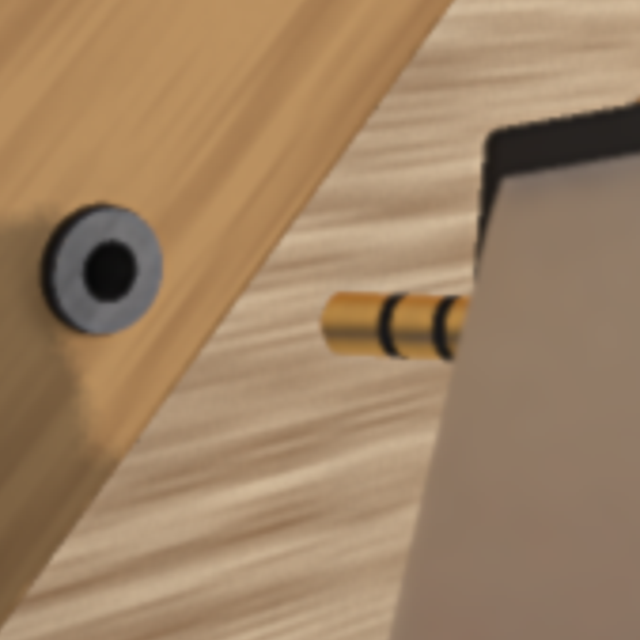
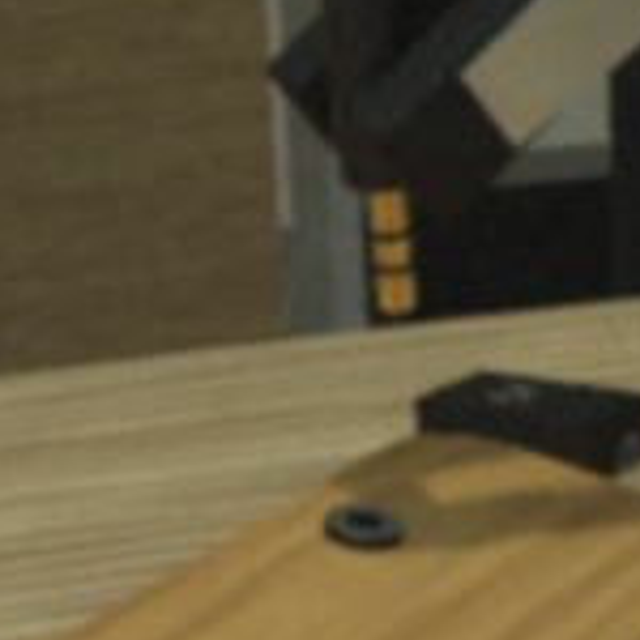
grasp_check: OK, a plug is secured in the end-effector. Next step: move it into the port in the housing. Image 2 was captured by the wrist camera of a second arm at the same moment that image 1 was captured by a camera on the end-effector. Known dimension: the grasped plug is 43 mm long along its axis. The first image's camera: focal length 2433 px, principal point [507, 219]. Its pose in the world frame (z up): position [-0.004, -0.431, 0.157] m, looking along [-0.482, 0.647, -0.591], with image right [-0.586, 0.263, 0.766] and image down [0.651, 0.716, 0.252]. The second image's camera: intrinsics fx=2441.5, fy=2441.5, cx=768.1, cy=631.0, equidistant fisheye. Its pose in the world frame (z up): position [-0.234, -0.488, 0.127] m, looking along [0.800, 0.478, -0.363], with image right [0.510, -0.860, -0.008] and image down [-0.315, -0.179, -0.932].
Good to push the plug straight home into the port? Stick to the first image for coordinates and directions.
Not yet. Tilt the plug's back end 8.4 degrees toward the bottom of the picture and 14.1 degrees nearer to the camera, pivoting on its leading end. Then guide it straight in.
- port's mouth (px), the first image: [109, 271]
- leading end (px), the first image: [333, 322]
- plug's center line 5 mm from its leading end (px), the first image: [408, 326]
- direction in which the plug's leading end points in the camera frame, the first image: [-0.84, -0.01, 0.54]
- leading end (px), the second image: [399, 306]
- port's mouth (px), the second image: [364, 520]
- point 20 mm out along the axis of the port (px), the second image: [394, 332]
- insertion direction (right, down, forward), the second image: [-0.21, 0.88, 0.43]
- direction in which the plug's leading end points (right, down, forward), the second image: [0.02, 0.81, 0.59]
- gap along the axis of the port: 0.0227 m
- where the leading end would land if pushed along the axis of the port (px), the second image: [364, 521]
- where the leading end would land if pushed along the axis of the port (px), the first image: [109, 270]
